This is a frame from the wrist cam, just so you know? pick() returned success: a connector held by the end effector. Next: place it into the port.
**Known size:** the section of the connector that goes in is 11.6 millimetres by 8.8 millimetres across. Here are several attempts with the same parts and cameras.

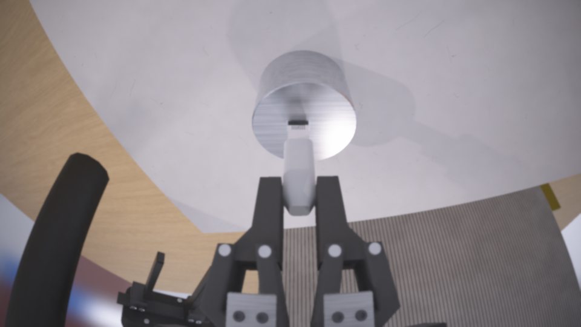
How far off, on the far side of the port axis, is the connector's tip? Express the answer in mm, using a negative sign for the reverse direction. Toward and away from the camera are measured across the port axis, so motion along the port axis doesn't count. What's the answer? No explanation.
0

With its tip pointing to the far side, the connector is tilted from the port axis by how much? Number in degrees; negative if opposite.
0

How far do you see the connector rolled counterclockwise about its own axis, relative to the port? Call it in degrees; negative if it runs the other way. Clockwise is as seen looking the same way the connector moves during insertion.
0

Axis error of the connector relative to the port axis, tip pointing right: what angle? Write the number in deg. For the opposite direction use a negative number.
0

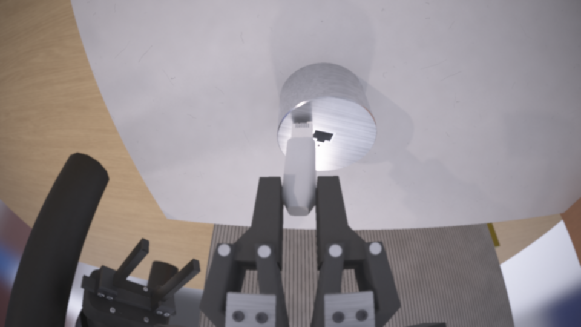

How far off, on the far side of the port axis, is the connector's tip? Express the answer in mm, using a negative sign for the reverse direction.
-11

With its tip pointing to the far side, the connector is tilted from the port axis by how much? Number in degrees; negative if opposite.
-2

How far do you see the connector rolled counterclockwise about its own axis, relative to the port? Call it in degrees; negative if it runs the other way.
20

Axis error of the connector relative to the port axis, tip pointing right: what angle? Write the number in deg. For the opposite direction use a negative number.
3

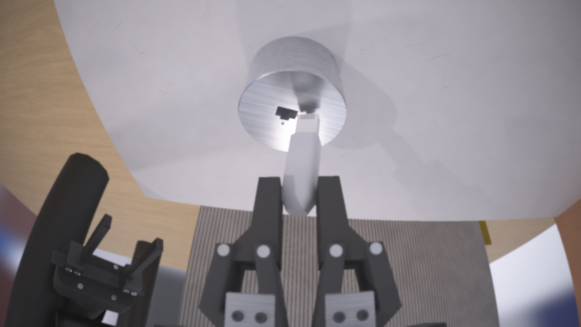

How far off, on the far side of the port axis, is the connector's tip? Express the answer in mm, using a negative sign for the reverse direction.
-1

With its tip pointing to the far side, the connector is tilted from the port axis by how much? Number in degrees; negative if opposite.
-10

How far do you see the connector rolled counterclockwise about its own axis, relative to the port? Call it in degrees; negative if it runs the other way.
29

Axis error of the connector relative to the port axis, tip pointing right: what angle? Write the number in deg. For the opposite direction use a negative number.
5

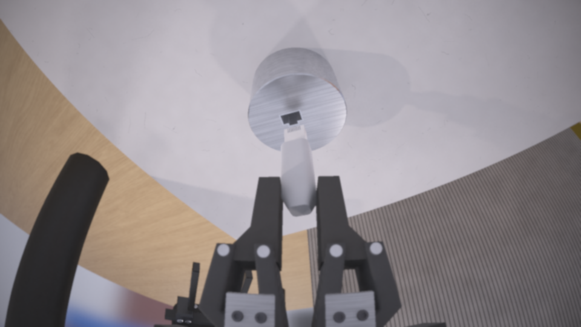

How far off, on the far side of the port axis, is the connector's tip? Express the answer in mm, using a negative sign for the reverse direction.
-1

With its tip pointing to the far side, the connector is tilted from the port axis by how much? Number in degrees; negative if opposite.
0

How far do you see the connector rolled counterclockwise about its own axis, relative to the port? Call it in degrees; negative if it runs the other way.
0

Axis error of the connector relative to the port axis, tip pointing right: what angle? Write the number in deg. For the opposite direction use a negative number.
1

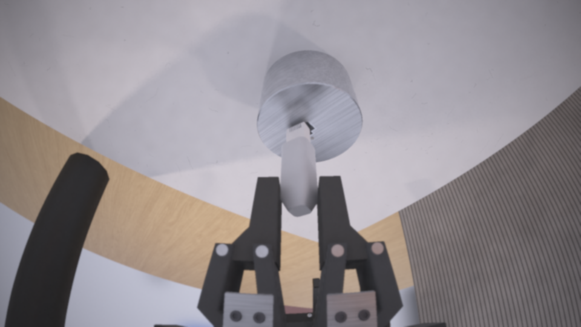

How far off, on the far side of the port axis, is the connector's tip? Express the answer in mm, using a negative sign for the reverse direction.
-3

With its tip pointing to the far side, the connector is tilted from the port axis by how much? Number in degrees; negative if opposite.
0

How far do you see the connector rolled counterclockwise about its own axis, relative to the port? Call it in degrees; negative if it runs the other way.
-11

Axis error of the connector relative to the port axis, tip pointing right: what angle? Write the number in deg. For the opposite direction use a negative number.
0

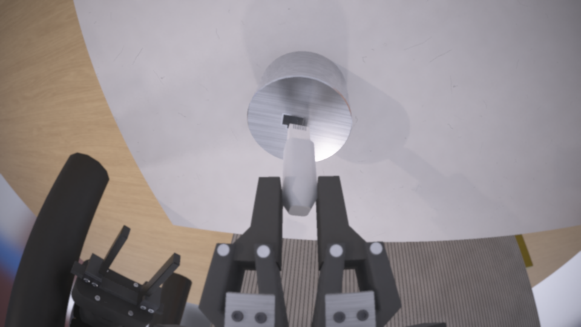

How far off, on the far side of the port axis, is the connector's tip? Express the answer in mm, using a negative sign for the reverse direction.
2

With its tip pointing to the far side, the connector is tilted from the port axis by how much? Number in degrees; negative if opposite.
-5

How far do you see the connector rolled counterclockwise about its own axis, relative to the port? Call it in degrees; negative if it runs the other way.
-4

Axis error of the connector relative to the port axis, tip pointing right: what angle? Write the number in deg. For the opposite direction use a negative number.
-6

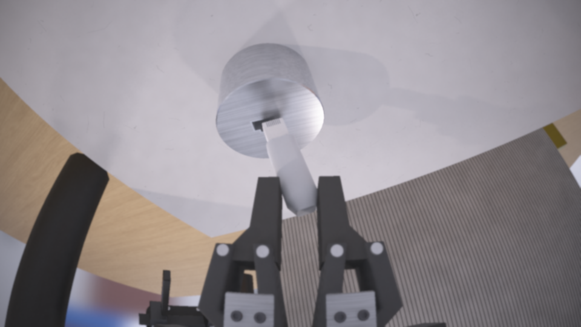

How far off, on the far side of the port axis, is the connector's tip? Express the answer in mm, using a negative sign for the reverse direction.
-2

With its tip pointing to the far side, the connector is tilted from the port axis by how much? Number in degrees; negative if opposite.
-5

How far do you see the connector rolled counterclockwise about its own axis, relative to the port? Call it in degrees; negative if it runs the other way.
-7

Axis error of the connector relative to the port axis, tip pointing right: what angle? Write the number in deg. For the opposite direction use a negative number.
-11

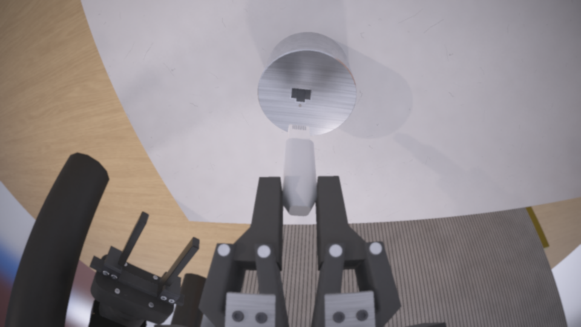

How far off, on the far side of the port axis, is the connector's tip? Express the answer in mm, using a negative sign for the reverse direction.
11

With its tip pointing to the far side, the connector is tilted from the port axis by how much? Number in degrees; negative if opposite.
-5

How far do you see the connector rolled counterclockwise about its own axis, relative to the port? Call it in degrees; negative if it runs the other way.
-4

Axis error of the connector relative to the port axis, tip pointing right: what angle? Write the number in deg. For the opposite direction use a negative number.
-4
